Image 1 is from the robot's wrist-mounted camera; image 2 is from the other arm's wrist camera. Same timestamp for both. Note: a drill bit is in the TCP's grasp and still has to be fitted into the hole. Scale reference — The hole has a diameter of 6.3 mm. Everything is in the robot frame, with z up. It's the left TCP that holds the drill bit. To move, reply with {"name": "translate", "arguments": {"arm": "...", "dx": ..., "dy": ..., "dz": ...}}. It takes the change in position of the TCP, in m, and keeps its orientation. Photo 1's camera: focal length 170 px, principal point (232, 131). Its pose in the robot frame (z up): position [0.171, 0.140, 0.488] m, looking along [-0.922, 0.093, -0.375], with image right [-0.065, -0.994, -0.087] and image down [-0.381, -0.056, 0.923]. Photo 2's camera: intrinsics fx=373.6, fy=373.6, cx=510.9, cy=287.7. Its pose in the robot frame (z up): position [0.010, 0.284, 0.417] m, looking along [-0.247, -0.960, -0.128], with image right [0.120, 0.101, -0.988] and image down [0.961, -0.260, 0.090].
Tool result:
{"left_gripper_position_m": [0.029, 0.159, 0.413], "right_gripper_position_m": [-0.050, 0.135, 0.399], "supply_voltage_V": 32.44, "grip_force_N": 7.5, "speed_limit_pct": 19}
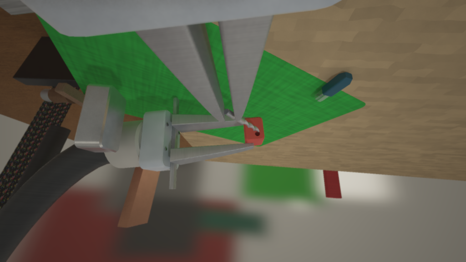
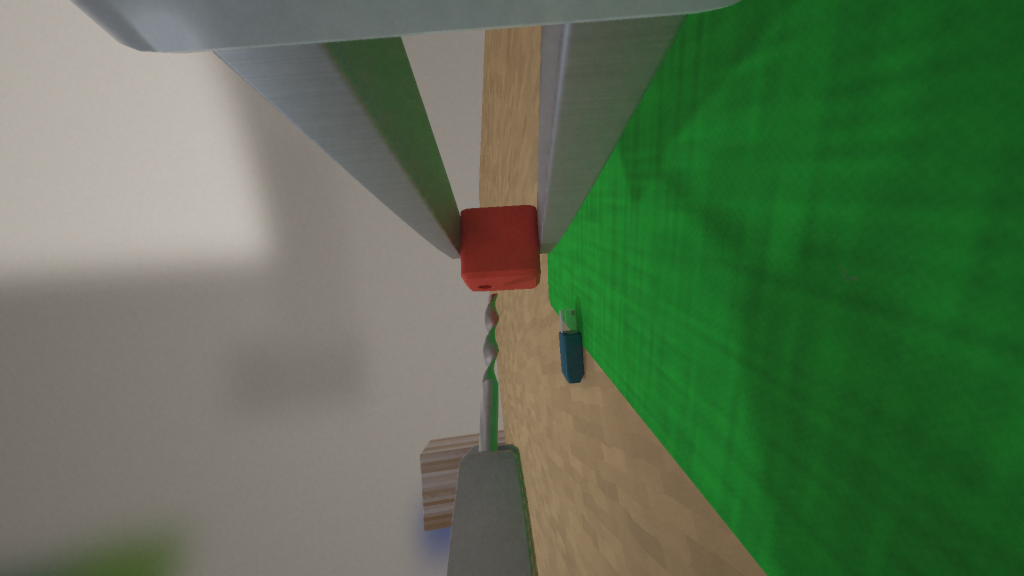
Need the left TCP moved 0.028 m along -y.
{"name": "translate", "arguments": {"arm": "left", "dx": 0.000, "dy": -0.028, "dz": 0.000}}
